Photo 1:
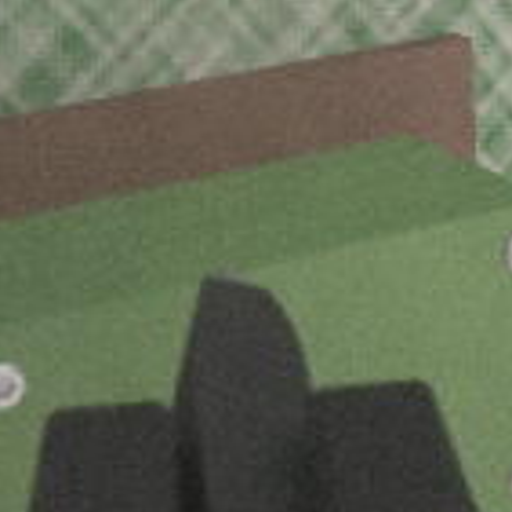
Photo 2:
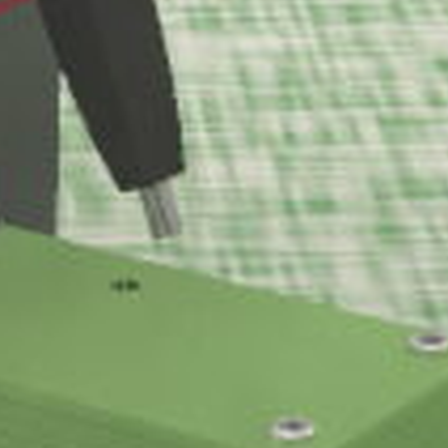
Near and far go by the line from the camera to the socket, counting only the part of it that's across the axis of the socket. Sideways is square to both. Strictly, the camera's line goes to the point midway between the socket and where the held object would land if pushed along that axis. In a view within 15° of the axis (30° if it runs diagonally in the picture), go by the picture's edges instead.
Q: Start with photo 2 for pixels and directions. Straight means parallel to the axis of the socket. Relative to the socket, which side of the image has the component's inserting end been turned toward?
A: Right

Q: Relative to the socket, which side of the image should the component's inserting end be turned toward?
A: Left

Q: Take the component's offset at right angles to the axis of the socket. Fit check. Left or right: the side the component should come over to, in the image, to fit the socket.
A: Left

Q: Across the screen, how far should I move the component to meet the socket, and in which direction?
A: 5.3 mm to the left

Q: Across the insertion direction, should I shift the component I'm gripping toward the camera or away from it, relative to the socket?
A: I should shift it toward the camera.

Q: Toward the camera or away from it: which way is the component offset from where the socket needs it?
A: Away

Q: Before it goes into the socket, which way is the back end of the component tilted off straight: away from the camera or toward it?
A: The back end is tilted 15° away from the camera.

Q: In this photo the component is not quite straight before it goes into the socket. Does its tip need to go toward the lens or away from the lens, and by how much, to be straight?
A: Away from the lens, 15°
